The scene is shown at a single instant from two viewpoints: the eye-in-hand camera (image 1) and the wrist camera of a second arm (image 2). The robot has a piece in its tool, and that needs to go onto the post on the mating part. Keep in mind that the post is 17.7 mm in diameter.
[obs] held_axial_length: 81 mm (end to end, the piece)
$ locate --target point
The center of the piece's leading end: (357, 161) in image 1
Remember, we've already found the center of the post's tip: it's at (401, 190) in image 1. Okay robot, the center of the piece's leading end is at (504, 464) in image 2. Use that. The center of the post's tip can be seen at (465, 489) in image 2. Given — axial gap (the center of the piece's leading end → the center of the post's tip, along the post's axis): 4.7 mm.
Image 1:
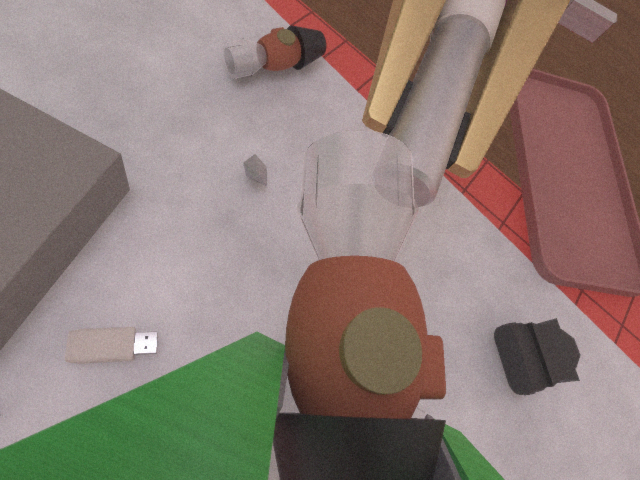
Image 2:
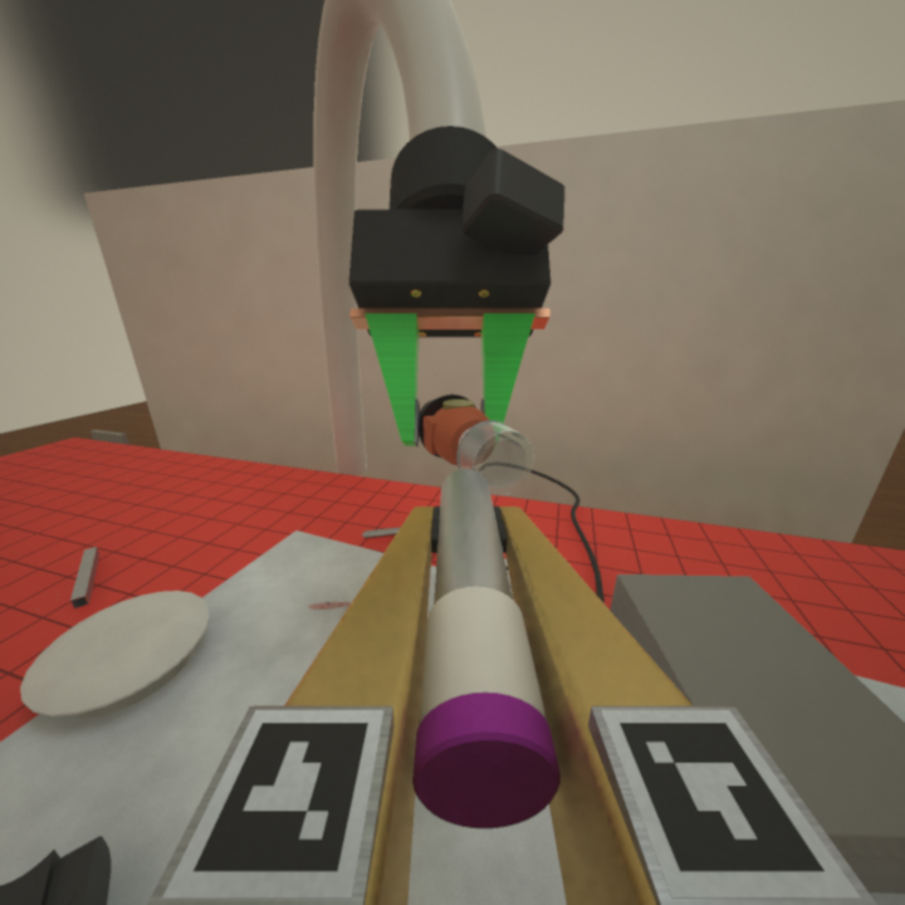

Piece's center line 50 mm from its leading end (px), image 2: (455, 430)
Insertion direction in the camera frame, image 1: [0.38, -0.81, 0.45]
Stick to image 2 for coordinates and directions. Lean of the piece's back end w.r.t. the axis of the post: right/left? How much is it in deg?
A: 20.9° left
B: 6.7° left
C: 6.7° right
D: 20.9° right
A
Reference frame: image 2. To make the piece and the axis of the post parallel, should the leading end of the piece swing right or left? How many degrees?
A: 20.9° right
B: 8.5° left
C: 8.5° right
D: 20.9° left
D
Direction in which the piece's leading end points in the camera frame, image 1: [0.04, -0.93, 0.38]
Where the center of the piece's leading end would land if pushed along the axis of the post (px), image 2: (505, 469)
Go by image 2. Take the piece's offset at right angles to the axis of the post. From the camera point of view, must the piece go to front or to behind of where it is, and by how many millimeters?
To behind, 5.0 mm
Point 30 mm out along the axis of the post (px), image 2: (463, 460)
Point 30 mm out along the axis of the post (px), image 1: (363, 288)
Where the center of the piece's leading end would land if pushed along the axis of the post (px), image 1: (363, 146)
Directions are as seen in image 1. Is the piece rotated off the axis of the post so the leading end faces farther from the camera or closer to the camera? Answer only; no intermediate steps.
Closer
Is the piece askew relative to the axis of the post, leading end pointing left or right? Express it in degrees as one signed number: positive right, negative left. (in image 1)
-20.7
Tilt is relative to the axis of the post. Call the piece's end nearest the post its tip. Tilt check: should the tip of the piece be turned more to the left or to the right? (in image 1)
right
